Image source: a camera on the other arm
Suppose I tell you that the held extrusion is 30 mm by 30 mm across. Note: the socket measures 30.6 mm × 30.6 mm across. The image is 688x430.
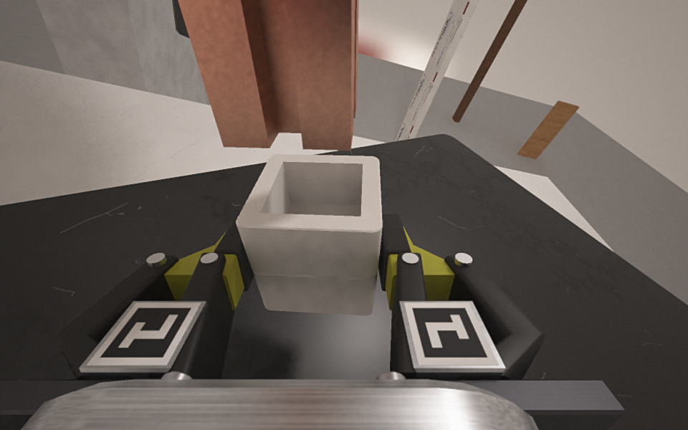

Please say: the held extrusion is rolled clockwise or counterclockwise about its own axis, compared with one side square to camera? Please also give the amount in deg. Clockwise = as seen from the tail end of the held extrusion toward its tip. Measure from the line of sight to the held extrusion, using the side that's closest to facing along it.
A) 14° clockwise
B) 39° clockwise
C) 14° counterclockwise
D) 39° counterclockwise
A
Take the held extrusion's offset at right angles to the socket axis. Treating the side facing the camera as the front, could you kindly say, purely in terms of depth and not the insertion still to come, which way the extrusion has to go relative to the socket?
Toward the back
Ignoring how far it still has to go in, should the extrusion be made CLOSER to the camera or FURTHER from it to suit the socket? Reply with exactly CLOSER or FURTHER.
FURTHER
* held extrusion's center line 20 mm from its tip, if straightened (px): (289, 36)
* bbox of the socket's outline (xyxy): [259, 161, 362, 216]
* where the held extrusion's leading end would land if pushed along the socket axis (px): (307, 195)
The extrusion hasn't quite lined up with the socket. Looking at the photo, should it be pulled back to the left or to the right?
It should be pulled back to the right.
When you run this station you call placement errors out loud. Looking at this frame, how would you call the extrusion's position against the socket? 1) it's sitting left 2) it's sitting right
1
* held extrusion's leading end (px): (299, 122)
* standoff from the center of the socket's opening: 24.4 mm
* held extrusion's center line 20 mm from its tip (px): (289, 36)
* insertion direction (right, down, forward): [0.01, 0.76, 0.65]
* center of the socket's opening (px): (317, 185)
